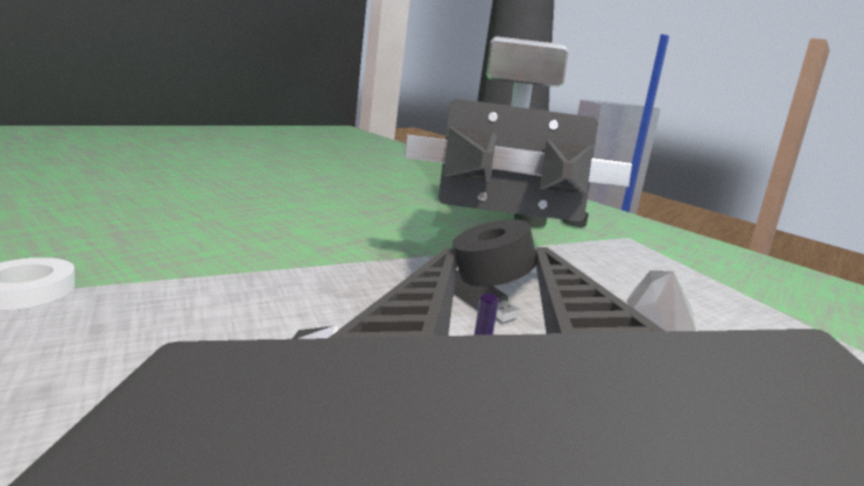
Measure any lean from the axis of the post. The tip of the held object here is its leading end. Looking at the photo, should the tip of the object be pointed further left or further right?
It should be pointed further left.

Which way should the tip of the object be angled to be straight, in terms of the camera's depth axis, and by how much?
Toward the camera, 2°

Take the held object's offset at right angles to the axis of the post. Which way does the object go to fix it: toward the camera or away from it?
Away from the camera, 8.7 mm.

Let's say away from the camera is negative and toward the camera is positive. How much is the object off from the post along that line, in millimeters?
+8.7 mm

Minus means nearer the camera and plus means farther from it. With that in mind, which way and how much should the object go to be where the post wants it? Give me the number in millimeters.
+8.7 mm

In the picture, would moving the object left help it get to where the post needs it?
Yes
